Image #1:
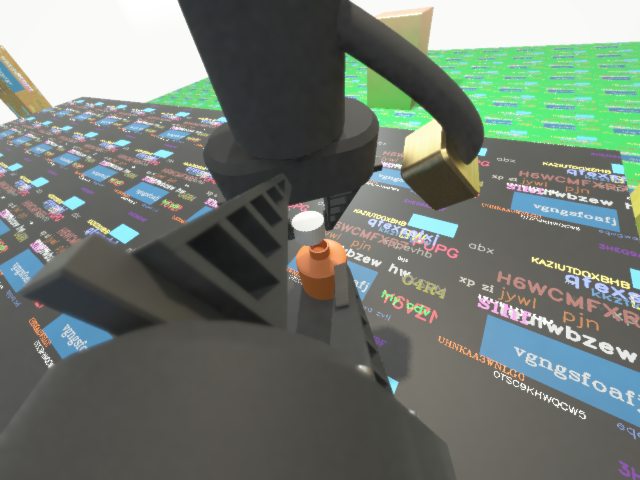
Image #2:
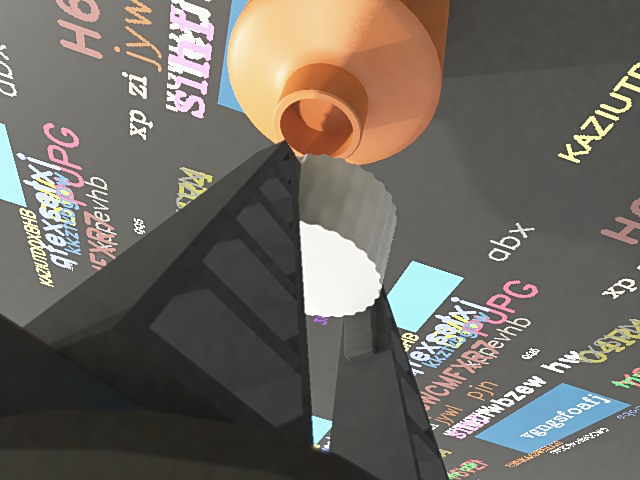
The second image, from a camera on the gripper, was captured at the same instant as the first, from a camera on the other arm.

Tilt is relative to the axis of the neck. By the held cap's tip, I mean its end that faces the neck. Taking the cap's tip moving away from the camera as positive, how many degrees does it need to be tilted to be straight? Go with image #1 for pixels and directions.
3°

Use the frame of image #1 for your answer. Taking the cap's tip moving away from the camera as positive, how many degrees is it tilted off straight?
-3°

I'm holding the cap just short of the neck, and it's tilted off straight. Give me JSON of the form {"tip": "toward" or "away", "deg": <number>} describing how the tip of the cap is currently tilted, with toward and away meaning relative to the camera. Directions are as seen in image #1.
{"tip": "toward", "deg": 3}

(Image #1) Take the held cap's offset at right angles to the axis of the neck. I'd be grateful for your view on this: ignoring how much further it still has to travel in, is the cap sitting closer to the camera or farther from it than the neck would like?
closer

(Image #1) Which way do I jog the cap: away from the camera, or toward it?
away

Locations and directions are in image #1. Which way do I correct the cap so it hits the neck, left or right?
right

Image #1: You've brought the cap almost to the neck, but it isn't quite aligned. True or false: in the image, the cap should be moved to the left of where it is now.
False

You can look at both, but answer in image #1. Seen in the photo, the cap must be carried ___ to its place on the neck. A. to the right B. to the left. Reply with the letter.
A

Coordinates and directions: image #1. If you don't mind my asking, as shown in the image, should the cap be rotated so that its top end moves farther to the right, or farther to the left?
Its top end should move 2° farther to the left.

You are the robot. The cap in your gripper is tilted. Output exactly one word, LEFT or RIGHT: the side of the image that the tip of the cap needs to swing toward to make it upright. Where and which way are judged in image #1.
RIGHT

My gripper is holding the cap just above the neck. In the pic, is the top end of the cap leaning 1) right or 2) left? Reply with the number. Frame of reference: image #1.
1
